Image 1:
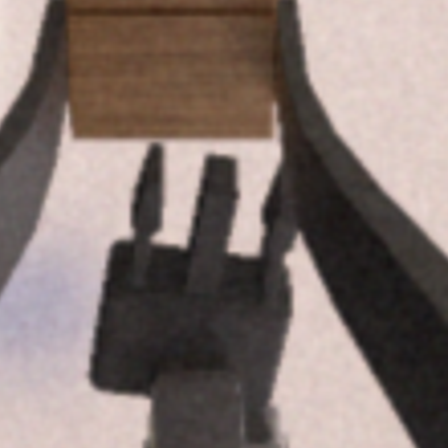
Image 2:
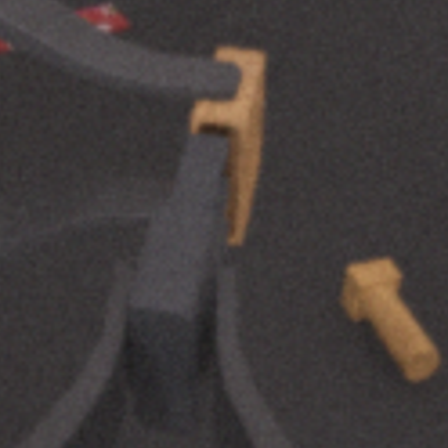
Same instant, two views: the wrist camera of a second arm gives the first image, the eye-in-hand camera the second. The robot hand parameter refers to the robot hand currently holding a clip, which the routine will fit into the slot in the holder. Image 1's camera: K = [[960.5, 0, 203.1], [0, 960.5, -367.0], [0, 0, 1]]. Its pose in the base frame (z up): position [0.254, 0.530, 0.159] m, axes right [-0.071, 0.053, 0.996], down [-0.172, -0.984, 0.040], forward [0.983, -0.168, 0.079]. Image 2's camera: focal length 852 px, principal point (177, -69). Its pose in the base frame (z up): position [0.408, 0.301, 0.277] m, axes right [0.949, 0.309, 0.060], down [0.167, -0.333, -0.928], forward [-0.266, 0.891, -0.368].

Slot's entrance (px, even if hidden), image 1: (173, 111)
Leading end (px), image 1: (222, 171)
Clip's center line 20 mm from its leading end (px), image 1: (200, 277)
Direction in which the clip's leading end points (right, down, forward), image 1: [0.17, -0.95, -0.26]
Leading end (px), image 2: (209, 182)
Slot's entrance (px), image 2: (217, 181)
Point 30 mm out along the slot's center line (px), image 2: (187, 283)
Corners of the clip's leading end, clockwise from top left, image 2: (189, 132), (229, 137), (229, 229), (191, 223)
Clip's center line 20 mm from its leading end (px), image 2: (188, 267)
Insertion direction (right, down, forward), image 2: [0.21, -0.29, 0.93]
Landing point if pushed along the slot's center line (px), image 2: (219, 150)
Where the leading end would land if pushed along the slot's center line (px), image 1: (223, 109)

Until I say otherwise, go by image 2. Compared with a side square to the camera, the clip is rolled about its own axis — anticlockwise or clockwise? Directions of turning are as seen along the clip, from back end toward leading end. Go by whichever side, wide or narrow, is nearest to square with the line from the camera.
Anticlockwise

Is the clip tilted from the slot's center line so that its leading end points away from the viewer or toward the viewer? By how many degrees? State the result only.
9 degrees toward

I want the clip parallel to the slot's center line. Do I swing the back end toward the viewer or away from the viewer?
Toward

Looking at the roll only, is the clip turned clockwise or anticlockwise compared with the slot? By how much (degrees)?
0 degrees

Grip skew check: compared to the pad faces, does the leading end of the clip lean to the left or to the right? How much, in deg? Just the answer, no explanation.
9 degrees right

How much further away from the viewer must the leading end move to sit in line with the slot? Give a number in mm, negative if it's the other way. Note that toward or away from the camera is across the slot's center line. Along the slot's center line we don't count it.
7.0

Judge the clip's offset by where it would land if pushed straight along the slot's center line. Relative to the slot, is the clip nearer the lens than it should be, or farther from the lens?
Nearer

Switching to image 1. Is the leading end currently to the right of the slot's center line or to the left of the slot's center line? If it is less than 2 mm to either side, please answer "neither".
Right

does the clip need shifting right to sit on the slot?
no

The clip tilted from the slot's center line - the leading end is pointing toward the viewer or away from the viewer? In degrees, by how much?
0 degrees
